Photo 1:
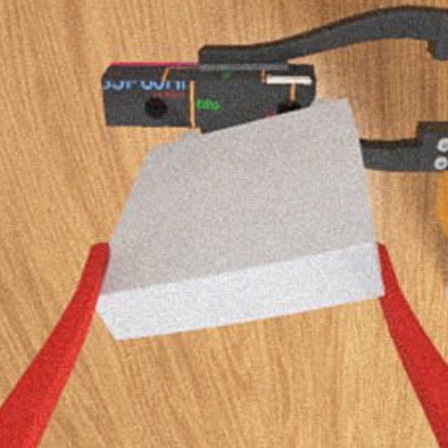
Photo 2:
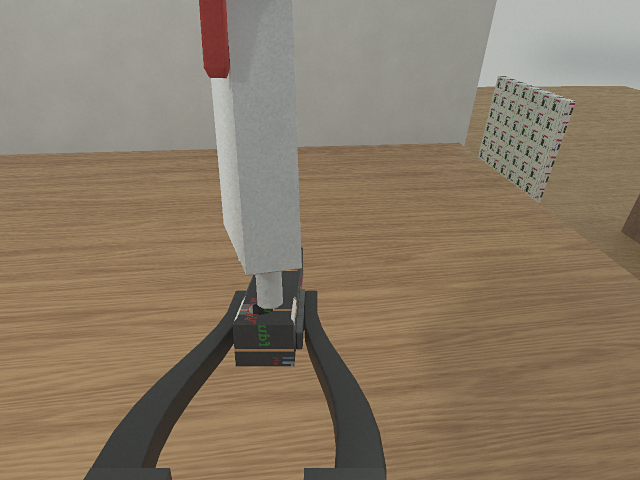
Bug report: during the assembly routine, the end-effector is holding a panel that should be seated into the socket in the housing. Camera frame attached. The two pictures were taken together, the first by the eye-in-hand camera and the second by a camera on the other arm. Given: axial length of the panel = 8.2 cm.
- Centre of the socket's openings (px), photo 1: (221, 109)
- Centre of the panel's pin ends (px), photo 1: (255, 124)
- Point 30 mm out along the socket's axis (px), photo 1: (214, 151)
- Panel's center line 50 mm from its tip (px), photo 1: (243, 213)
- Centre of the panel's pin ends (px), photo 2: (257, 279)
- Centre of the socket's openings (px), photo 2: (269, 280)
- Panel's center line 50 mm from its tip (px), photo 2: (247, 132)
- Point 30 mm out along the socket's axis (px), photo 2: (266, 204)
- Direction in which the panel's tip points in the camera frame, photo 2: [0.02, 0.96, 0.26]
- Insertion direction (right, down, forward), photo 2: [0.00, 0.95, 0.30]
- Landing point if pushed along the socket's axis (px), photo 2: (258, 293)
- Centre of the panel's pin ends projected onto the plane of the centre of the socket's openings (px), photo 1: (255, 117)

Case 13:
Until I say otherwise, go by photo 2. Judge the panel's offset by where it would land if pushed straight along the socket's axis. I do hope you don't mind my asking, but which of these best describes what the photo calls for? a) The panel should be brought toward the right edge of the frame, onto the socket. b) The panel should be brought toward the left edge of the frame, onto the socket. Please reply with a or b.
a

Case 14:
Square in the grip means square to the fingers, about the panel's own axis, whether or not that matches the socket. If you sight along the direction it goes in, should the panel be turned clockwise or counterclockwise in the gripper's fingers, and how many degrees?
Clockwise, 18 degrees

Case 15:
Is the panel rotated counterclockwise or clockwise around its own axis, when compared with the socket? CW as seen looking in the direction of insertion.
Counterclockwise

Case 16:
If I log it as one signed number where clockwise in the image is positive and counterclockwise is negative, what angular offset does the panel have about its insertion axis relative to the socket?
-18°

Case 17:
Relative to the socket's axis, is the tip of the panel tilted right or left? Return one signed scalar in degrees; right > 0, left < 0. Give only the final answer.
1

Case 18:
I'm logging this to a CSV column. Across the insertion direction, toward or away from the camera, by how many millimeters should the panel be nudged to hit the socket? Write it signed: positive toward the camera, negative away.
-11.0

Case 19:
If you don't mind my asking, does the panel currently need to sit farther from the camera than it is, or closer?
farther

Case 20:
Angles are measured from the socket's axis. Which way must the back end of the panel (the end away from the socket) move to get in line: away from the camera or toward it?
Toward it

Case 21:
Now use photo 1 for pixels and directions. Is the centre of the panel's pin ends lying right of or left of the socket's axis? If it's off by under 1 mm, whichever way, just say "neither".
Right

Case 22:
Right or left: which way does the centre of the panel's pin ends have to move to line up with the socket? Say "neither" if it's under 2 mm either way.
Left
